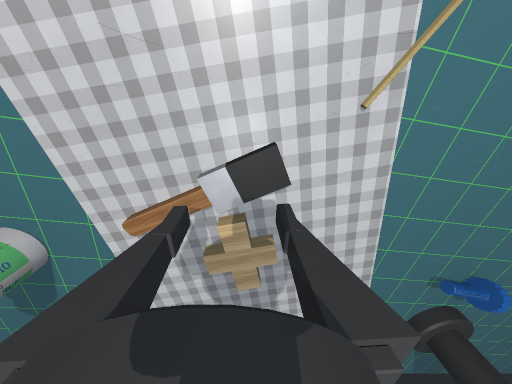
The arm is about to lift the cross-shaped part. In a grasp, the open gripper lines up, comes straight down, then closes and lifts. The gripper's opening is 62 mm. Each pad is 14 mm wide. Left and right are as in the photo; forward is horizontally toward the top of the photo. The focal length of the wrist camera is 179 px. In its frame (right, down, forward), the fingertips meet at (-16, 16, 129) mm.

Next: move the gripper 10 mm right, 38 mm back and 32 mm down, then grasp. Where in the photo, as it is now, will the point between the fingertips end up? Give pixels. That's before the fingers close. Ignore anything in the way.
(247, 229)

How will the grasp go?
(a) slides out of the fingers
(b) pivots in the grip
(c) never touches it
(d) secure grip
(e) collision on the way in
d

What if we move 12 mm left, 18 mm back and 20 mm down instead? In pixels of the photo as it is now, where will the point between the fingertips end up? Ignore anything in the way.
(221, 219)

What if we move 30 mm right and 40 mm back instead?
(271, 254)
